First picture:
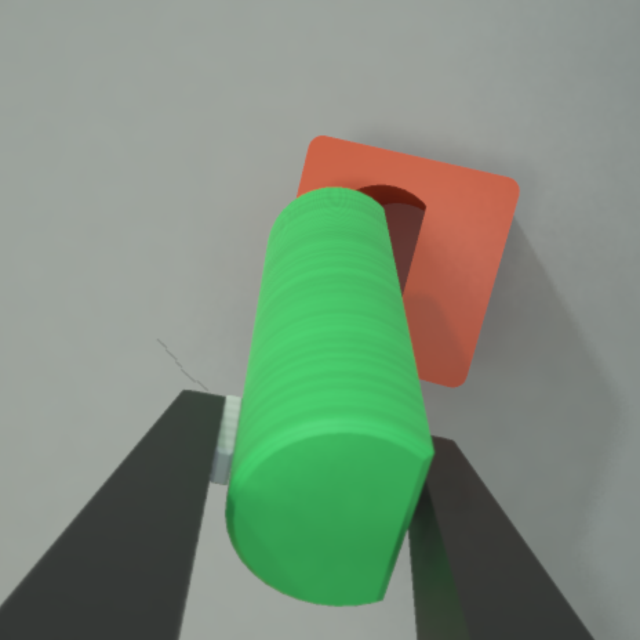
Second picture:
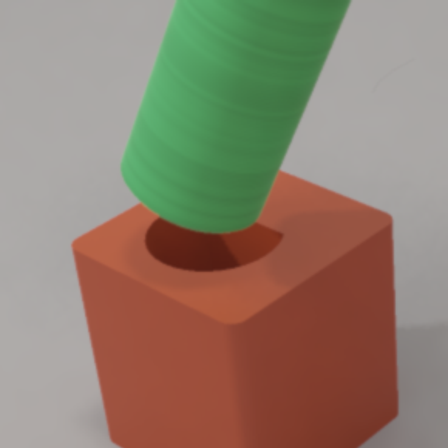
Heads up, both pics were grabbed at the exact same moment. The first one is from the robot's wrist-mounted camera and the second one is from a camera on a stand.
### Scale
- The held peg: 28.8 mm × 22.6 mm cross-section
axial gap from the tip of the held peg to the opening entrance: 14.8 mm
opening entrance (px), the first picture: (378, 248)
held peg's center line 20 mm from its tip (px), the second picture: (223, 105)
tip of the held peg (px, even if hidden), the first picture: (333, 251)
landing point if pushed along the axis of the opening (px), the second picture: (198, 254)
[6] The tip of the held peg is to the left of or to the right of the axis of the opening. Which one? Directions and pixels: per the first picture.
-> left
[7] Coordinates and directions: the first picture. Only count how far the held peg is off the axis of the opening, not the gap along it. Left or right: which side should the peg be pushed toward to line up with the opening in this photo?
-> right
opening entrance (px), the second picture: (214, 233)
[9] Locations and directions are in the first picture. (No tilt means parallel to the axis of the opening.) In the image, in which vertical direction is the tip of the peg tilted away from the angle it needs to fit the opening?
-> Up
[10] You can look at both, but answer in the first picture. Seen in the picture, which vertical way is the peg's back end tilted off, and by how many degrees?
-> Down, 22°
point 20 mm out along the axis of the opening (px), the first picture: (367, 244)
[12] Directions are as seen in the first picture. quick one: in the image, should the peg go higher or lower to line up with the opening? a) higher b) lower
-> a
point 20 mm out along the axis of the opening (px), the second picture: (204, 146)
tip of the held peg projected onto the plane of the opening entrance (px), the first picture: (343, 254)
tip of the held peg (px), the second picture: (190, 190)
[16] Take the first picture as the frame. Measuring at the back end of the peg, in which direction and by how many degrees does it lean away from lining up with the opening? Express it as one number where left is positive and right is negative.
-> -9°
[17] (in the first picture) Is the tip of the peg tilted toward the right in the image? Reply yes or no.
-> no
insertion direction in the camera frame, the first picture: [0.21, -0.14, 0.97]
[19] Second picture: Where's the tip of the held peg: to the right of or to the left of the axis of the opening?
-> left
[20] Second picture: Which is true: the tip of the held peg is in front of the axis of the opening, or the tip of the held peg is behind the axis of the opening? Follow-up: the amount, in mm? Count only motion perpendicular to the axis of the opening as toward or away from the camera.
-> 7.4 mm in front
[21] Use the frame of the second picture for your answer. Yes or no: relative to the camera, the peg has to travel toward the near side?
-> No
